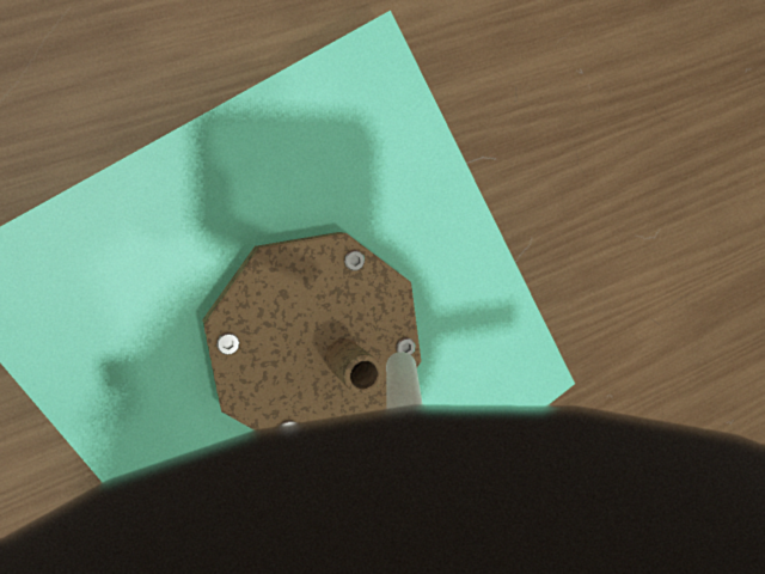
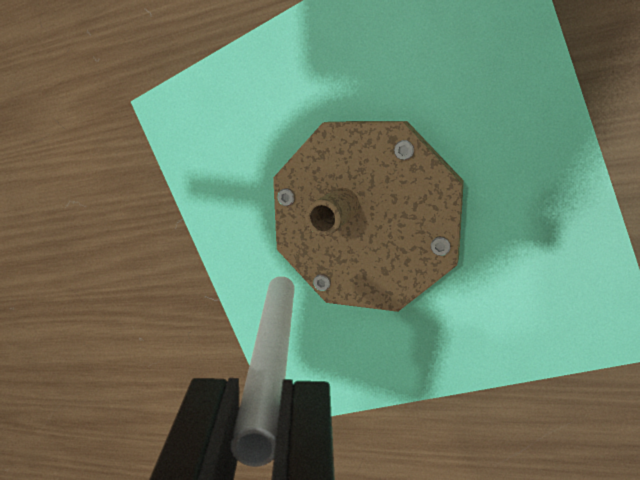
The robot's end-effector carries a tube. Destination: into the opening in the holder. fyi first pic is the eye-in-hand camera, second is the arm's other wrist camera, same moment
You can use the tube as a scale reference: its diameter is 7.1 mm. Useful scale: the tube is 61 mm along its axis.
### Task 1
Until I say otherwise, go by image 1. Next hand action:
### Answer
Tilt the tube's tail end 20° right, pivoting on its tip. Shift the tube 1 mm right and 12 mm toward the bottom of the picture. Then push it straight in.
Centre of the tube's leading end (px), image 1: (401, 366)
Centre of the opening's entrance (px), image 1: (364, 375)
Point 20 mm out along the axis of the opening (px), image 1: (388, 396)
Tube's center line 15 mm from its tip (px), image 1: (403, 387)
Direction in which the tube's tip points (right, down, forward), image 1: [0.00, -0.17, 0.98]
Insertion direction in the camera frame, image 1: [-0.34, -0.13, 0.93]
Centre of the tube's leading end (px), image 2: (281, 288)
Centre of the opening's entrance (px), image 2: (322, 218)
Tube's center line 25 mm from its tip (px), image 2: (273, 332)
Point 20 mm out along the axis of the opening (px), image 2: (298, 234)
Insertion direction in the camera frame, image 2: [0.34, -0.27, 0.90]
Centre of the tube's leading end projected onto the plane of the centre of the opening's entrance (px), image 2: (321, 253)
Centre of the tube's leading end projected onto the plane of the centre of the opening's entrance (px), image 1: (359, 337)
